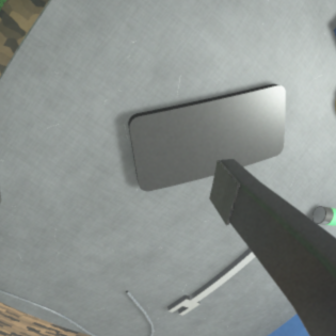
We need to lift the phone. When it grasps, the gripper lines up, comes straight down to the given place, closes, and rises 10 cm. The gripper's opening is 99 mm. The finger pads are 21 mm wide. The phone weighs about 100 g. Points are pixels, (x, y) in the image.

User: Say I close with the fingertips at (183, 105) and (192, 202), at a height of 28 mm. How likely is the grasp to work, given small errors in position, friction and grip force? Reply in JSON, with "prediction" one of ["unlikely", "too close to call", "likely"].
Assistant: {"prediction": "unlikely"}
